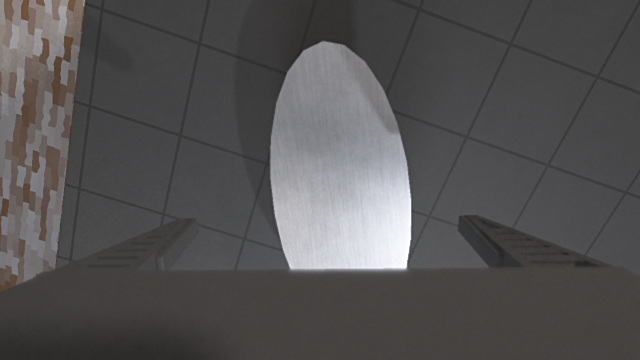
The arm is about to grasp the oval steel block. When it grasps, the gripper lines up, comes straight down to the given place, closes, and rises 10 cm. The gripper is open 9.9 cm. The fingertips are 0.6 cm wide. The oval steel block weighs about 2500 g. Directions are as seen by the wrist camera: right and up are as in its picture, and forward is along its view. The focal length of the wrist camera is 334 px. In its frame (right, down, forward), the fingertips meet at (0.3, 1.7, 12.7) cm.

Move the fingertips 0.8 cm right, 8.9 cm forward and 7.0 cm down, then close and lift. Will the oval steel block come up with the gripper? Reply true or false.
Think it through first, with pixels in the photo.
Open fingertips: (260, 313) and (413, 312)
Their height above the table: 1.2 cm
Way in: clear.
Between the pads: nothing. They close 0.3 cm to the side of it.
Answer: false

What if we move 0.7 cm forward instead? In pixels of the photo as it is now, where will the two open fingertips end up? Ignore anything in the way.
(204, 223) and (451, 220)

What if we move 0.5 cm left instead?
(184, 225) and (443, 222)

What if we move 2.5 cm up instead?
(199, 159) and (458, 156)

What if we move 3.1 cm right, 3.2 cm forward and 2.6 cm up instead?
(286, 162) and (495, 159)

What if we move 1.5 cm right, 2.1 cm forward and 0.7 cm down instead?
(249, 235) and (472, 232)

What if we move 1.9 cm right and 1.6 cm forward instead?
(256, 220) and (488, 218)
